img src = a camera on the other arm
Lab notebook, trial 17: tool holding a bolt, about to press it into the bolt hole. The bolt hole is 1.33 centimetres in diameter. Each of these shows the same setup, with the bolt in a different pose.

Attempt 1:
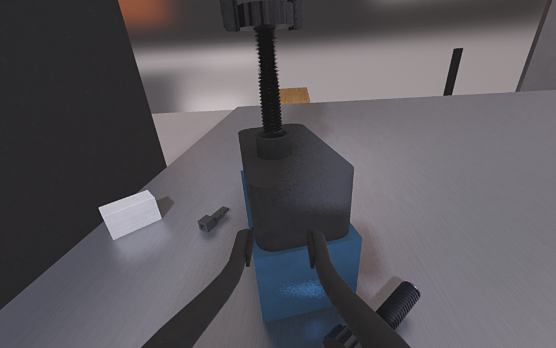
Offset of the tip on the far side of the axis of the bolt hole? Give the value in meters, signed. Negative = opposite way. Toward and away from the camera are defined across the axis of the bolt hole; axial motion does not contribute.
0.0000

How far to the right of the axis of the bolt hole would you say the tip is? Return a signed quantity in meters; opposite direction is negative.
0.0000

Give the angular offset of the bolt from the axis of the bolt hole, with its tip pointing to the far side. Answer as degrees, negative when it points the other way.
0
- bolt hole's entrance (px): [272, 133]
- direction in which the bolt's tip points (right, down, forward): [0.07, 0.90, 0.44]

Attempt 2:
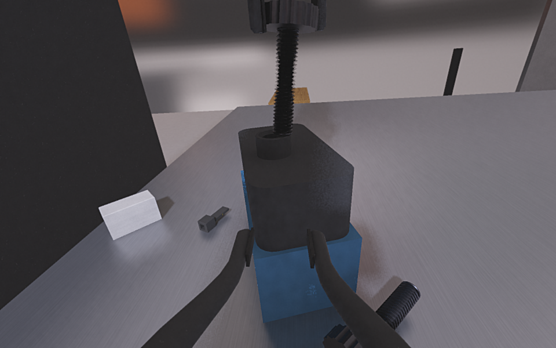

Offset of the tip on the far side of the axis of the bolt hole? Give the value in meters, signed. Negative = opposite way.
-0.0028

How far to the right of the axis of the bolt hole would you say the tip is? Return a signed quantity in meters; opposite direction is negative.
0.0057

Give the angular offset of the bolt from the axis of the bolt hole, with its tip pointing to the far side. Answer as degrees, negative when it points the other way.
-4
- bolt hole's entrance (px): [272, 133]
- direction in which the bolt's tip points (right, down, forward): [-0.05, 0.92, 0.38]

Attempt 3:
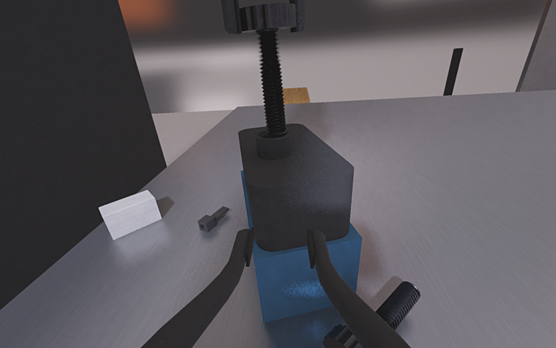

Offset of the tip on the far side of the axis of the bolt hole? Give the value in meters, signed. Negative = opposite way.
0.0003

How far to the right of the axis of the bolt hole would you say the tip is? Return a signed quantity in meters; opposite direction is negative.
0.0023

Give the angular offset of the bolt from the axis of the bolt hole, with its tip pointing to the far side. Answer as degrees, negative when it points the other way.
3
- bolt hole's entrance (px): [272, 133]
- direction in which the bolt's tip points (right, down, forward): [0.09, 0.87, 0.48]

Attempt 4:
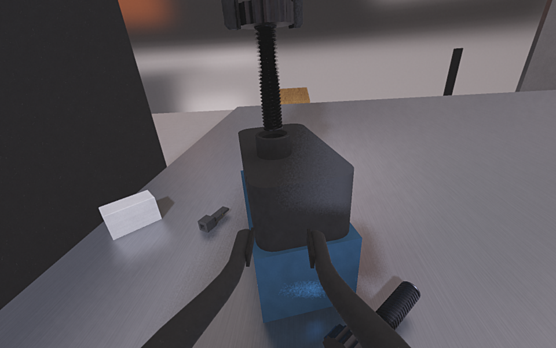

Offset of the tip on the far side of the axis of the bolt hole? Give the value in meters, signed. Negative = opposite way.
0.0021

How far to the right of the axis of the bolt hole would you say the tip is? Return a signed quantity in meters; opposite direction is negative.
0.0003

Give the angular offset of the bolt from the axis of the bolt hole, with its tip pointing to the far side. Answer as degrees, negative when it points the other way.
0
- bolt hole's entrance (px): [272, 133]
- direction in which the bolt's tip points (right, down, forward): [0.07, 0.90, 0.44]

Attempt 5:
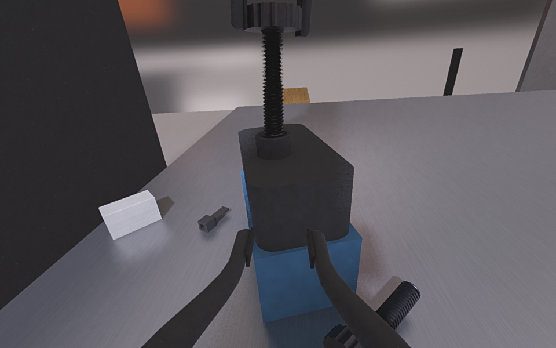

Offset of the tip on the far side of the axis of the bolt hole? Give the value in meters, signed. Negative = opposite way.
-0.0016

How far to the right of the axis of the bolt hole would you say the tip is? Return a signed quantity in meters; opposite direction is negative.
0.0006

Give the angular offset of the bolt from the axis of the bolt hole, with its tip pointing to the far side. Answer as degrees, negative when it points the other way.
-1
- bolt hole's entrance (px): [272, 133]
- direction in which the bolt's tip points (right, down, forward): [0.01, 0.91, 0.42]

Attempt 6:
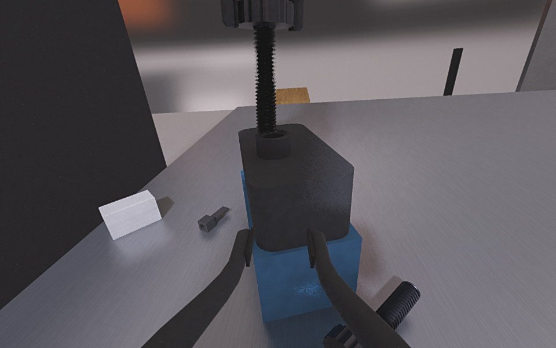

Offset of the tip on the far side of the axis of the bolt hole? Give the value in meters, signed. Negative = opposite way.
-0.0025

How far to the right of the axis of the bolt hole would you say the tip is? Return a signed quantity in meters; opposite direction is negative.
-0.0035

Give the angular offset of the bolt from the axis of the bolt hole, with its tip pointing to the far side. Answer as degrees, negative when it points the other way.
-2
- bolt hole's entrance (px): [272, 133]
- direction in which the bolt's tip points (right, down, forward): [0.00, 0.91, 0.41]

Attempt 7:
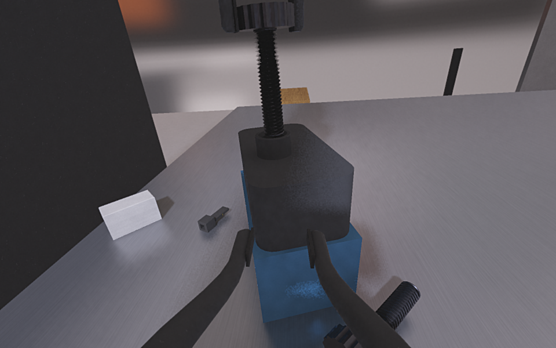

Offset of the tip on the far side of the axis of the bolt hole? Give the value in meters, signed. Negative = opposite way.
-0.0017

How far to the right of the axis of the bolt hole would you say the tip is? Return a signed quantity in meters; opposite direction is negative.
0.0009

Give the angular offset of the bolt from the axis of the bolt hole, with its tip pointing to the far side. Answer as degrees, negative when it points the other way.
3
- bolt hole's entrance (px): [272, 133]
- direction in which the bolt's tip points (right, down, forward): [0.08, 0.87, 0.48]

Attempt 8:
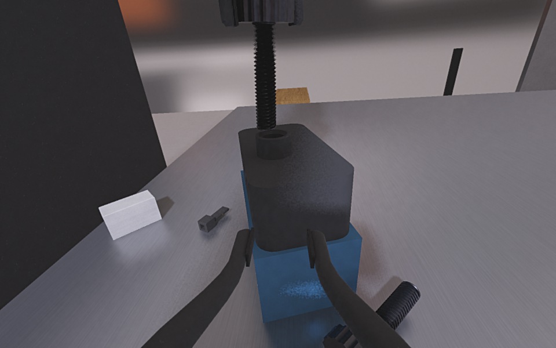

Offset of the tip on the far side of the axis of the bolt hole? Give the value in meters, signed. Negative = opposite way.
0.0009

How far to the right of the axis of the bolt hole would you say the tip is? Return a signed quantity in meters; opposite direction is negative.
-0.0035

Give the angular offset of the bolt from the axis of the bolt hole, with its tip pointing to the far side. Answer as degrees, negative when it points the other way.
5
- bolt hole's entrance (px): [272, 133]
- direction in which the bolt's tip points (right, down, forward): [0.00, 0.86, 0.51]
